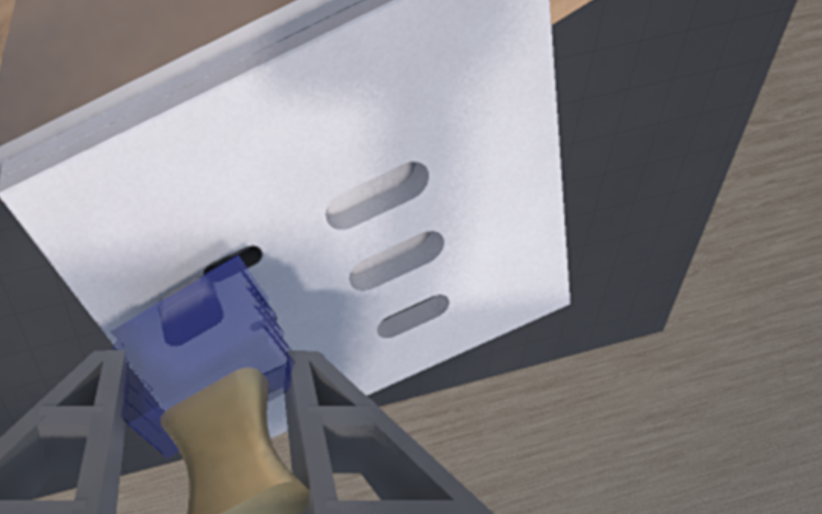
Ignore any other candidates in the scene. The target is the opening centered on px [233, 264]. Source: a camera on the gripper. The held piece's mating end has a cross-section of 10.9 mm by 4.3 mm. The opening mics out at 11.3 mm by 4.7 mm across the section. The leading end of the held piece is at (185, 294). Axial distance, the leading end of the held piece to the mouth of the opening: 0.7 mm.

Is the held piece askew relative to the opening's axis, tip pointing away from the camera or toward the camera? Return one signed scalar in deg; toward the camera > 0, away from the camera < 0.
0.0
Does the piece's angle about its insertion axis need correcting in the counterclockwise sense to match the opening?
No.
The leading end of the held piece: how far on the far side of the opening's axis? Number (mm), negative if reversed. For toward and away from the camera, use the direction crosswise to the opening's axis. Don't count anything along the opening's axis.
2
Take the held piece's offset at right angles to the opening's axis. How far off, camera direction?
2 mm too far from the camera.
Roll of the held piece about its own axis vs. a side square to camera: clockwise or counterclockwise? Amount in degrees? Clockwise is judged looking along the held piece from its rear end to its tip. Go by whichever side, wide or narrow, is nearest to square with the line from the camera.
19.4° counterclockwise
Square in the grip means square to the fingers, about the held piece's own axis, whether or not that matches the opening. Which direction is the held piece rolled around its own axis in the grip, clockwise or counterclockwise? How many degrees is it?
30.1° counterclockwise
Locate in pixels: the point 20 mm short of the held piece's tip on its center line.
(208, 379)
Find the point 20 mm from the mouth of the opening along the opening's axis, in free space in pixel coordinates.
(265, 344)
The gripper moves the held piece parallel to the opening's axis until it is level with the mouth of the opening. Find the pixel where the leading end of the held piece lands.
(184, 291)
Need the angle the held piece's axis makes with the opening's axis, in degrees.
0.0
